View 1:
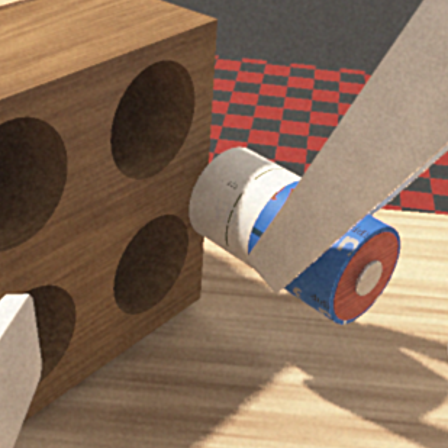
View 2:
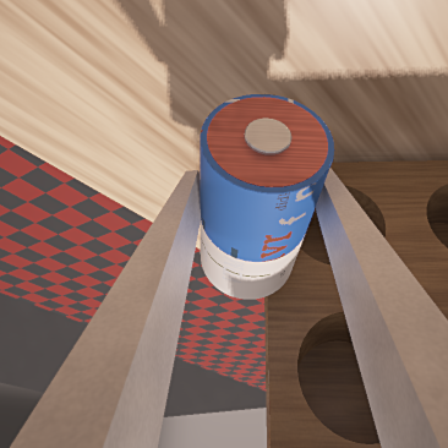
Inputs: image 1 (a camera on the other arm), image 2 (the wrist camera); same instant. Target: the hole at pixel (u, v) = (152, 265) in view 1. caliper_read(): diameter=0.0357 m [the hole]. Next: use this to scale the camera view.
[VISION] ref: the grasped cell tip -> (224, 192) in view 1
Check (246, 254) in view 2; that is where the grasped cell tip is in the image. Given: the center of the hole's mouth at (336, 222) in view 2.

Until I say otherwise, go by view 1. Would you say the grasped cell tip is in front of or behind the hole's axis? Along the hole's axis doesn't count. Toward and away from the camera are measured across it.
behind
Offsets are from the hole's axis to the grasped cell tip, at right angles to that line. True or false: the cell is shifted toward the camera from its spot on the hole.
False
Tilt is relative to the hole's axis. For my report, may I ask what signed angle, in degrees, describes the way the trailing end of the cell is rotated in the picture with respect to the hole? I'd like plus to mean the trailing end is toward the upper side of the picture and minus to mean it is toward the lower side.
-4.8°
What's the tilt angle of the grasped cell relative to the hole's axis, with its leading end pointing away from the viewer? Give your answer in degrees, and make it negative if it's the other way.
5.4
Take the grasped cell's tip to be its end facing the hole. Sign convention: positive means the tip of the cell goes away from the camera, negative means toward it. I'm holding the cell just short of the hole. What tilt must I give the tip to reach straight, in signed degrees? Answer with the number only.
-5.4
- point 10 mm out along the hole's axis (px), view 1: (175, 278)
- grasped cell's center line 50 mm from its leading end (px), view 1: (338, 259)
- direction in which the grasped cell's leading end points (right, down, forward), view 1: [-0.67, -0.46, 0.58]
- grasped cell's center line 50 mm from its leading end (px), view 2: (262, 166)
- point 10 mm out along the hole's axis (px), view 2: (339, 207)
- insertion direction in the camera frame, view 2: [0.06, 0.65, 0.76]
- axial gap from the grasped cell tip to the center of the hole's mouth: 2.0 mm
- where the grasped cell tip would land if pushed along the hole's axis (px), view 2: (247, 256)
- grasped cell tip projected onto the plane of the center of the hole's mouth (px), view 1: (219, 190)
